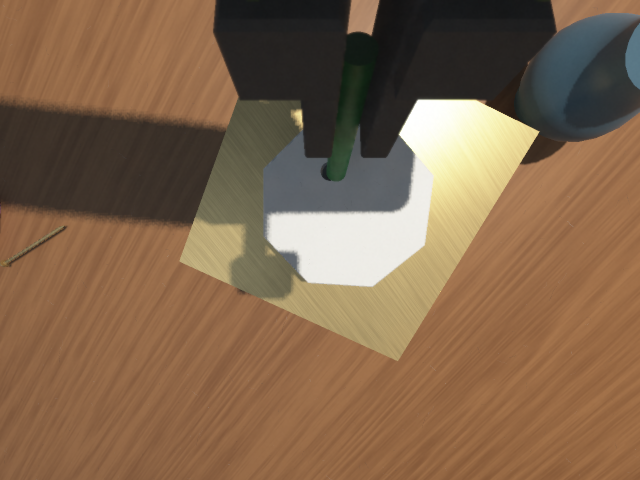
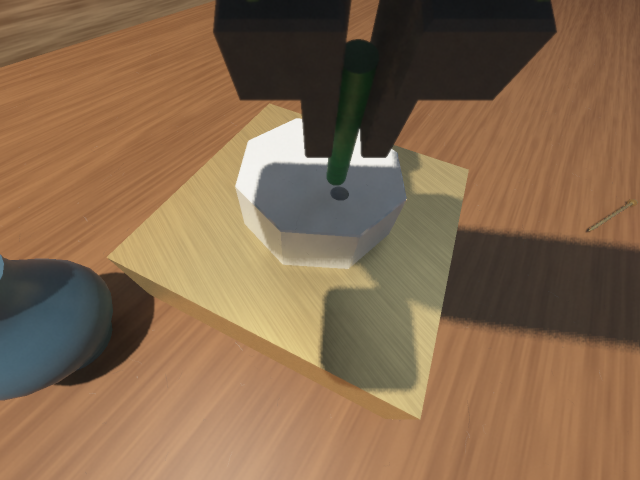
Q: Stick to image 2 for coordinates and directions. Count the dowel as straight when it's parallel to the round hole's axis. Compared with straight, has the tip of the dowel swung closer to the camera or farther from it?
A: farther
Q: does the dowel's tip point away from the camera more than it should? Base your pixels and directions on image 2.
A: yes
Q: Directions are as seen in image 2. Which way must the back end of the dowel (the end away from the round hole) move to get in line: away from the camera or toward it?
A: Away from the camera
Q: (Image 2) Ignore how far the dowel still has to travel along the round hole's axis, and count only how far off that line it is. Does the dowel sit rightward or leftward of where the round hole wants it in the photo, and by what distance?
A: Leftward, 3.1 mm
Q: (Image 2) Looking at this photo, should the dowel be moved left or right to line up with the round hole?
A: It should be moved right.
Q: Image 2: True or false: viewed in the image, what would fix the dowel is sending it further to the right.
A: True
